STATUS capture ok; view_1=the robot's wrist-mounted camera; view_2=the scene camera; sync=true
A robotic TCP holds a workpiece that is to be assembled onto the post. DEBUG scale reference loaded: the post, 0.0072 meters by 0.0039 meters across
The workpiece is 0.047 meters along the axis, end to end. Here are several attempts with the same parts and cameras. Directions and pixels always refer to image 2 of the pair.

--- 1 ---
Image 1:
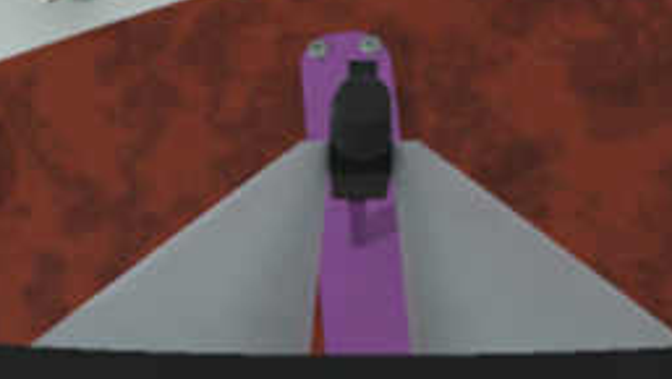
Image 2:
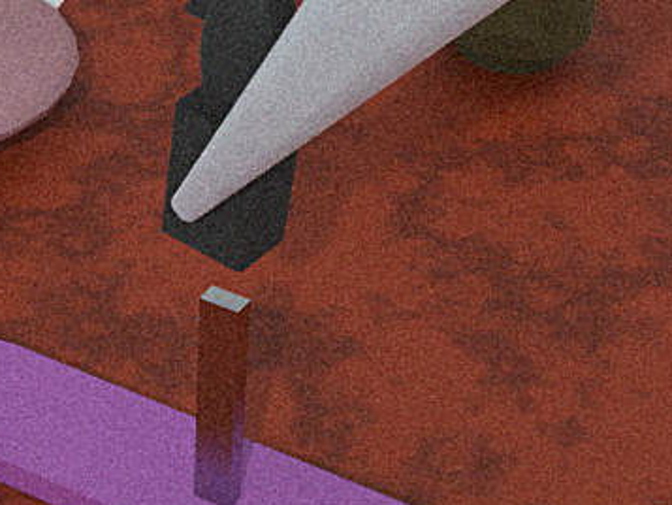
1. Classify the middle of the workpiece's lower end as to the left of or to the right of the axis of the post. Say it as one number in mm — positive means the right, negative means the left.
-1
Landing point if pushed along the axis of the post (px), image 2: [220, 293]

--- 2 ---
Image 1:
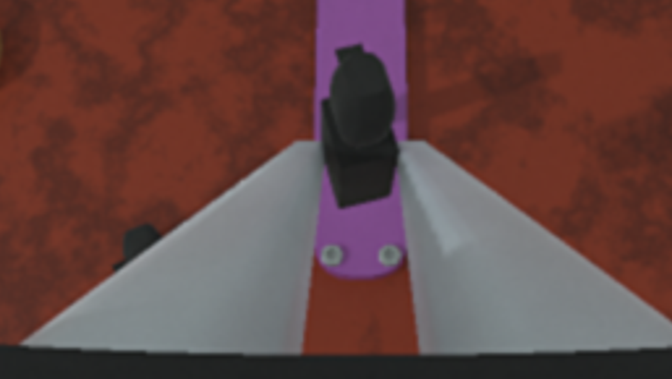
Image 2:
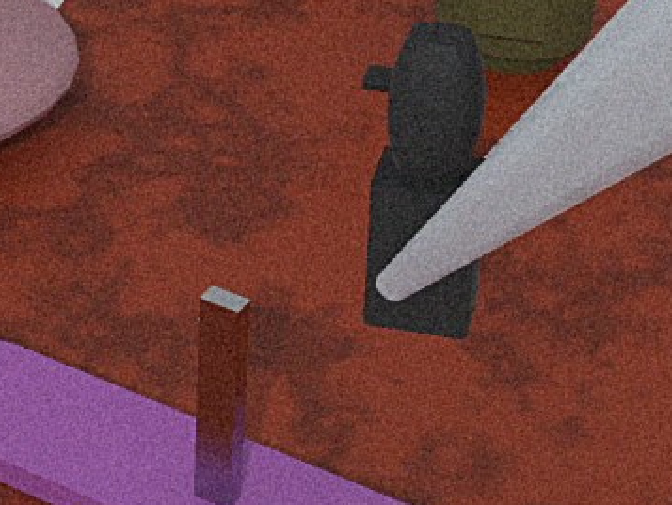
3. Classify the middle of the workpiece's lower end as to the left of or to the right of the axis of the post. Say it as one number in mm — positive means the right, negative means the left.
31
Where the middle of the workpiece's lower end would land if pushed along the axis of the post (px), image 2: [414, 367]

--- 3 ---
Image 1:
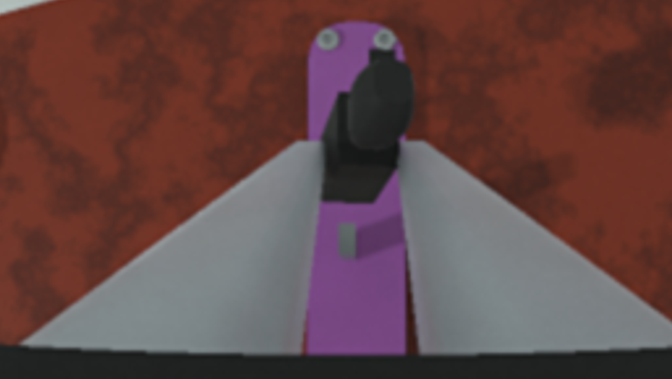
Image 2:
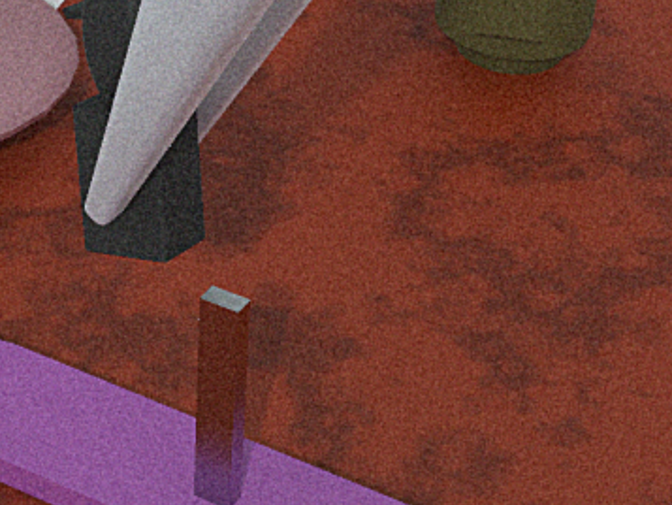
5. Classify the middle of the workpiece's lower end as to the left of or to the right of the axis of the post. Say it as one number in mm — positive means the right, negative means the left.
-13
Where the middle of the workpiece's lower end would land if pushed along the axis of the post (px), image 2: [145, 268]

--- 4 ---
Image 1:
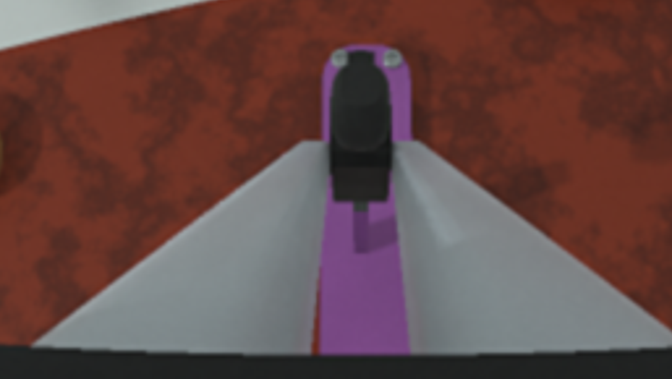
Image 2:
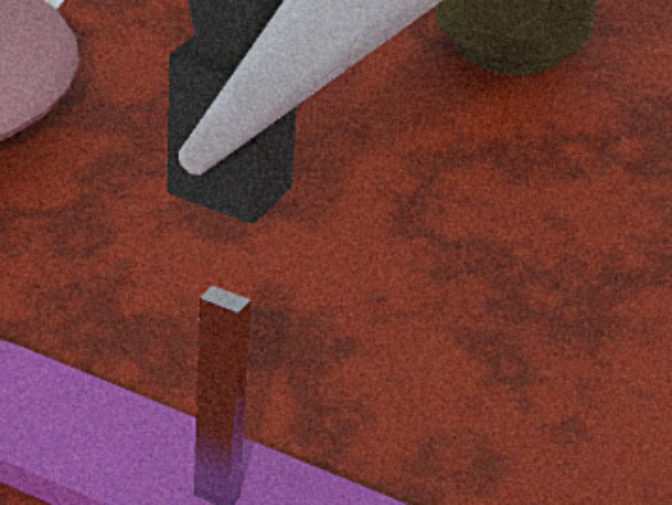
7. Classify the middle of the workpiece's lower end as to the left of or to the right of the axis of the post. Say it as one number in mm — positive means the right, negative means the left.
0
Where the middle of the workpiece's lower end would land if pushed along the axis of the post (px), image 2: [225, 298]
